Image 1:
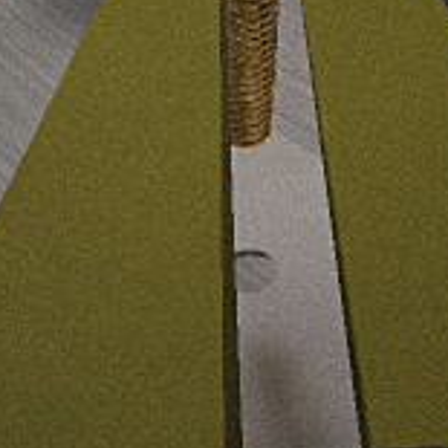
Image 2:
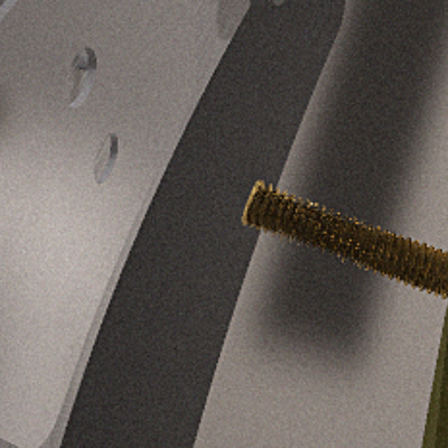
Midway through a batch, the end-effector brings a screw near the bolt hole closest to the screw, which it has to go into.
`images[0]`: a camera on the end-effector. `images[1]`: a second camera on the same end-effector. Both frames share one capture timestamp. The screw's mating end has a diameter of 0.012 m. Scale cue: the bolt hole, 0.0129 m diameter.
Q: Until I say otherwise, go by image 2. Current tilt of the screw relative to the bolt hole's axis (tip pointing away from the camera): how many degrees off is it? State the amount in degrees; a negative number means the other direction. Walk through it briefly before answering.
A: If it were straight, the screw would be seen about 80° from end-on
It's seen about 83° from end-on
Its rear end leans 83 - 80 = 3° away from the camera, so its tip points towards the camera
So: -3
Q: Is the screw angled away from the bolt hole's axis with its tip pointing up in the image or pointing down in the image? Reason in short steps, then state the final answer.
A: Tip at (250, 202)
30 mm back along its center line: (365, 245)
If it were straight, that would be at (368, 235)
The difference has a component of 10.7 px down in the image
At about 4.14 px/mm, that's 10.7 / 4.14 = 2.6 mm
Its rear end leans asin(2.6 / 30) = 5° that way, so its tip points up in the image
So: up
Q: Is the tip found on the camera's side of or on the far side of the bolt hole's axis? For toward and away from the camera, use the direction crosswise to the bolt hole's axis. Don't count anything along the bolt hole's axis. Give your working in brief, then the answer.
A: Image 2: tip at (250, 202), bolt hole at (106, 158)
Image 1: tip at (242, 131), bolt hole at (249, 270)
Let g be the gap along the axis, d the offset away from image 2's camera, and s the offset downward in image 2
s ≈ 0.3 mm
In image 2 it looks 36.5 mm out along the axis: 0.92 g + 0.4 d = 36.5
In image 1 it looks 1.7 mm across the axis (right is positive): 0.43 d + 0.9 s = 1.7
Solving: g = 38.2 mm, d = 3.3 mm
So: far side
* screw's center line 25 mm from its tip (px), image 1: (245, 26)
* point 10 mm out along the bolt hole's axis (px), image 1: (245, 240)
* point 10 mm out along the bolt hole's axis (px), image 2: (141, 168)
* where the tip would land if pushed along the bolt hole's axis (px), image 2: (111, 161)
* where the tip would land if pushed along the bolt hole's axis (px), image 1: (255, 259)
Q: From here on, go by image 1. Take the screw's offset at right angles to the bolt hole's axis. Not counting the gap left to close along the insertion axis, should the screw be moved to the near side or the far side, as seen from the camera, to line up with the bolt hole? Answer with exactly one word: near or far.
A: near
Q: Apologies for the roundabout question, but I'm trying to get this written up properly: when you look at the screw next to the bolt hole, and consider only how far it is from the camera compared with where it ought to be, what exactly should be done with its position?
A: Move it closer to the camera
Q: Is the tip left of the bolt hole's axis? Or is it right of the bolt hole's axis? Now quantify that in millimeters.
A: right, 1.7 mm
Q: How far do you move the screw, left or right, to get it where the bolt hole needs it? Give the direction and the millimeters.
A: 1.7 mm left
